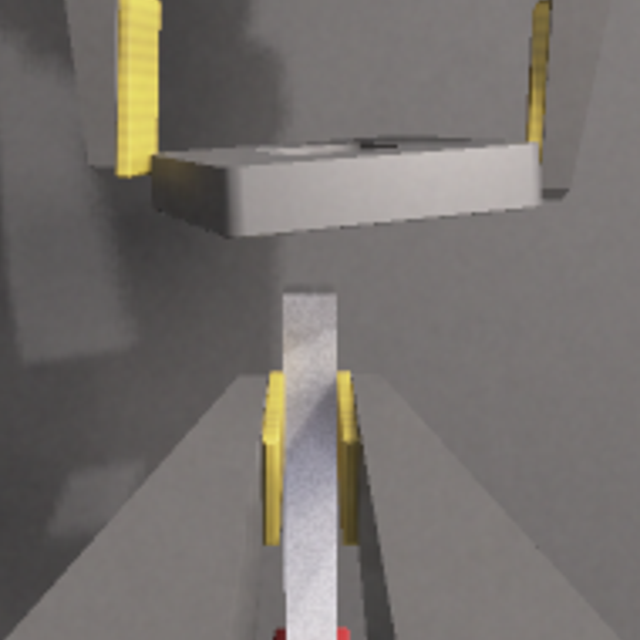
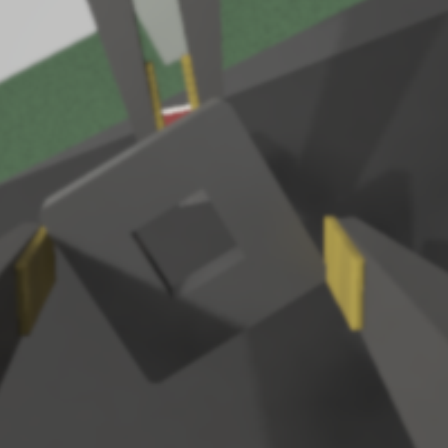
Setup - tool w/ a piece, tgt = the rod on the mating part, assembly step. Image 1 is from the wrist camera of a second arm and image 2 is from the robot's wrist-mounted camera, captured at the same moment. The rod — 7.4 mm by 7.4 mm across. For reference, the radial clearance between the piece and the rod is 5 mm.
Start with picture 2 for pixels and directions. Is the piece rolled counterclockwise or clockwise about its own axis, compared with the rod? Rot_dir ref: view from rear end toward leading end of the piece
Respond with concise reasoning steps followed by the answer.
Across its leading end, its midline runs from (96, 287) to (272, 179)
Matched to the rod, that would run from (82, 255) to (284, 212)
So it's rolled about 20° counterclockwise
So: Counterclockwise

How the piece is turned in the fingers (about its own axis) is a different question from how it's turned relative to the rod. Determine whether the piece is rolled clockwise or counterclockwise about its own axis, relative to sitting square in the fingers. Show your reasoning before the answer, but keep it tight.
Across its leading end, its midline runs from (96, 287) to (272, 179)
Square in the fingers, that would run from (80, 237) to (285, 229)
So it's rolled about 30° counterclockwise
So: Counterclockwise

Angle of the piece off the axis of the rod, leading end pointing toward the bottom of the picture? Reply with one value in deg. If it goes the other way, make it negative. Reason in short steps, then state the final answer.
Leading end at (184, 233)
10 mm back along its center line: (188, 247)
If it were straight, that would be at (186, 248)
The difference has a component of 0.6 px toward the top of the picture
At about 4.71 px/mm, that's 0.6 / 4.71 = 0.1 mm
Its rear end leans asin(0.1 / 10) = 1° that way, so its leading end points toward the bottom of the picture
So: 1

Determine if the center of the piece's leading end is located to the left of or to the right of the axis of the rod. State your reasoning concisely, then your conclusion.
Leading end at (184, 233), rod at (192, 188)
Gap along the axis ≈ 10.9 mm
Pushed straight on, it lands at (182, 219)
Its miss has a component of 9.1 px left
Scale that way ≈ 4.31 px/mm
Offset = 9.1 / 4.31 = 2.1 mm
So: Left

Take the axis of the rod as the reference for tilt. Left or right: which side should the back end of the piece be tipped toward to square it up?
Left

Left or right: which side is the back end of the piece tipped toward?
Right

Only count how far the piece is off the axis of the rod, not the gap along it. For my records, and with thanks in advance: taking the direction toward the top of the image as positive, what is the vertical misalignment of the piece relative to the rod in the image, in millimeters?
-7.5 mm

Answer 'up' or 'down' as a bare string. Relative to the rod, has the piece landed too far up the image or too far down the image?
down

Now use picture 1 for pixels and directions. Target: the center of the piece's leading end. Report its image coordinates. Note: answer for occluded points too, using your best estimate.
(332, 208)

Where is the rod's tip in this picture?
(309, 289)

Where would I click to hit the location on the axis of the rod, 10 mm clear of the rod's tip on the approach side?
(309, 219)

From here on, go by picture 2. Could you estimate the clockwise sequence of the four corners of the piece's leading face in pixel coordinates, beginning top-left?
(39, 203), (220, 93), (321, 262), (150, 368)

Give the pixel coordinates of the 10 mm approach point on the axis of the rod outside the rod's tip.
(194, 199)

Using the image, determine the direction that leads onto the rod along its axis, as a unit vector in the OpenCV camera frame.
[-0.06, -0.15, 0.99]

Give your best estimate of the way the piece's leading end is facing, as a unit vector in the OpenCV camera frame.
[-0.10, -0.13, 0.99]

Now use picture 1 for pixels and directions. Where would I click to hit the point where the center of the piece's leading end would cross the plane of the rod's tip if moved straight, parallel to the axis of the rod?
(332, 281)
